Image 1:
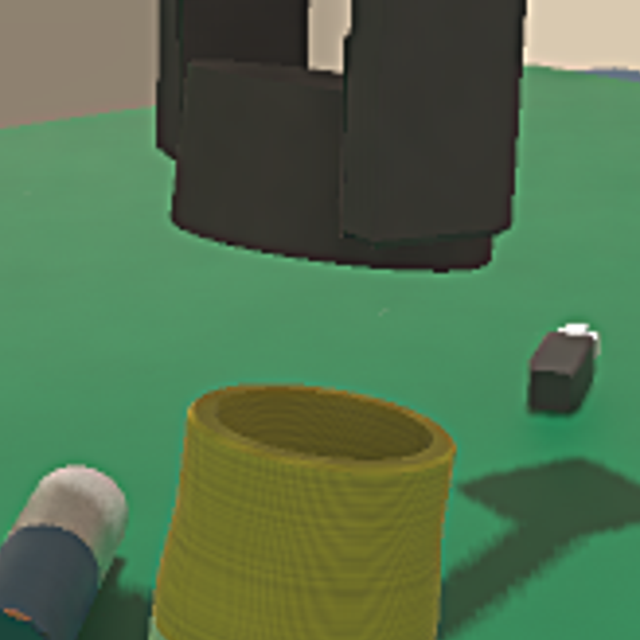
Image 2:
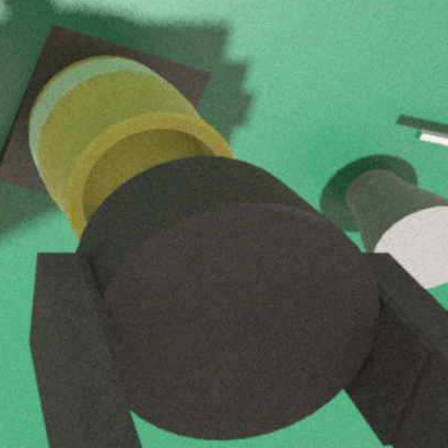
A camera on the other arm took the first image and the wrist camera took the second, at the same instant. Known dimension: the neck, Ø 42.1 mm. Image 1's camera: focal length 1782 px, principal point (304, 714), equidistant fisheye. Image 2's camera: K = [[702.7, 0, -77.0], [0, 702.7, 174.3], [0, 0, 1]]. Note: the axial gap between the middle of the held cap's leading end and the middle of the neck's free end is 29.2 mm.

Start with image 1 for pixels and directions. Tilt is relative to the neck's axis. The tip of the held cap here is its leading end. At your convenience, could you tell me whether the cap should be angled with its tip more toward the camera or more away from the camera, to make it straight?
Away

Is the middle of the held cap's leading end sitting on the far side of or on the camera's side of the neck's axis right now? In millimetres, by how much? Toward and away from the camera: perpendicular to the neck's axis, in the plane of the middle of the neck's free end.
camera's side, 1.1 mm

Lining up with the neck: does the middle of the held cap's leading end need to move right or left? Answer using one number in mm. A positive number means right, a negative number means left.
+2.9

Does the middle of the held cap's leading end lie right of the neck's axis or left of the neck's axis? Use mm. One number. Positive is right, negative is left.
-2.9
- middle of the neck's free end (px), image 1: (323, 422)
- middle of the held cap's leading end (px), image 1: (330, 238)
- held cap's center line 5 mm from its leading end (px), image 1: (334, 205)
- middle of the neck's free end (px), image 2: (153, 196)
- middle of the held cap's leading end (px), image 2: (191, 265)
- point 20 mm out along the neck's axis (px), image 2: (181, 232)
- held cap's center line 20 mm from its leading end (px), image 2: (226, 317)
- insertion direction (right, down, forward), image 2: [0.00, -0.37, 0.93]
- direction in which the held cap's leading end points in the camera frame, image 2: [0.04, -0.35, 0.94]
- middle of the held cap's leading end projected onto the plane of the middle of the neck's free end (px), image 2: (149, 207)
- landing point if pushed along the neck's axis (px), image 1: (304, 421)
